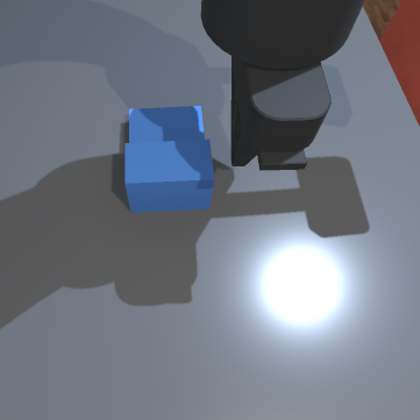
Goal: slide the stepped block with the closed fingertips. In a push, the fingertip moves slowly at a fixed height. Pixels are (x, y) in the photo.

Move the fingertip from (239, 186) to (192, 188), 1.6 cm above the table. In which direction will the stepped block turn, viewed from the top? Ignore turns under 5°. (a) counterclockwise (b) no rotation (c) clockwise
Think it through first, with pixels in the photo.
In the photo, it goes mostly left.
The center of mass is at (167, 161).
The push's line passes below the center of mass.
Pushing left, below the center of mass, turns it clockwise.
Answer: c
